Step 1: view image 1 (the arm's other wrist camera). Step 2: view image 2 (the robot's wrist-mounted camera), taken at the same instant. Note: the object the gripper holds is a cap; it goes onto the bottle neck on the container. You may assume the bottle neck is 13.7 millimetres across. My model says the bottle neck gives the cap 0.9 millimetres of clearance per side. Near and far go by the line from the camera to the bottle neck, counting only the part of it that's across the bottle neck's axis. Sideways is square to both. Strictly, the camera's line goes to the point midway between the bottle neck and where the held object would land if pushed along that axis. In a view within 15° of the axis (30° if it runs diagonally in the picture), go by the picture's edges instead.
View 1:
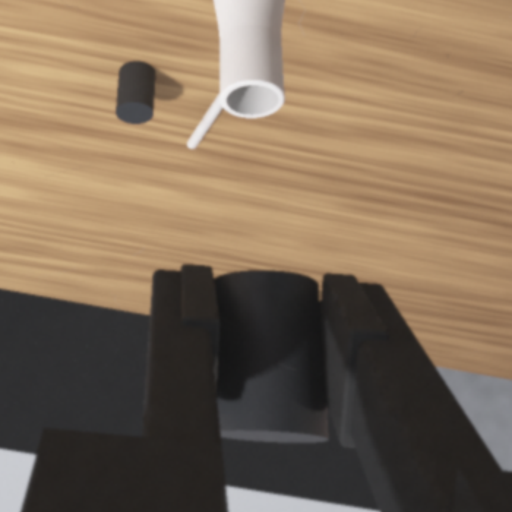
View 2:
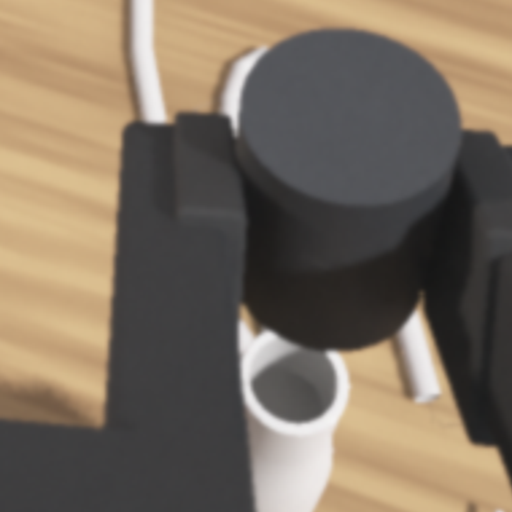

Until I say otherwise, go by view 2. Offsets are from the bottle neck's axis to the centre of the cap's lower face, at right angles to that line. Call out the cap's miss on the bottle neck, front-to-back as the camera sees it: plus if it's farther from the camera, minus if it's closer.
-1.1 mm
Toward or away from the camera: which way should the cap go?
Away from the camera
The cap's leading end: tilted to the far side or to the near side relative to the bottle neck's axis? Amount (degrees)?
Near side, 9°
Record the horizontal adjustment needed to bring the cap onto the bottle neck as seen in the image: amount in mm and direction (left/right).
0.8 mm right
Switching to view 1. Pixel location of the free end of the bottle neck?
(252, 100)
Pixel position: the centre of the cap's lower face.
(263, 283)
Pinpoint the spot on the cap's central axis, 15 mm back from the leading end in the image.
(266, 364)
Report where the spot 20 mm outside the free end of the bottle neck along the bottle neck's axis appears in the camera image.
(254, 178)
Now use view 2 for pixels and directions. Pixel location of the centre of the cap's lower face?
(324, 265)
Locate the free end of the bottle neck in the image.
(293, 379)
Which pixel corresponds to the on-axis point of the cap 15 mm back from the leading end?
(336, 186)
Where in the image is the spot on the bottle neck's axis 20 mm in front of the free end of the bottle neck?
(310, 330)
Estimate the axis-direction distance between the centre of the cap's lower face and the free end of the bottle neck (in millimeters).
43.5 mm
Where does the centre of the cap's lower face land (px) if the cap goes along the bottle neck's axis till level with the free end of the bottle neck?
(284, 384)
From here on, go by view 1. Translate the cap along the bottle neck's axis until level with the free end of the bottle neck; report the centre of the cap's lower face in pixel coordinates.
(257, 98)
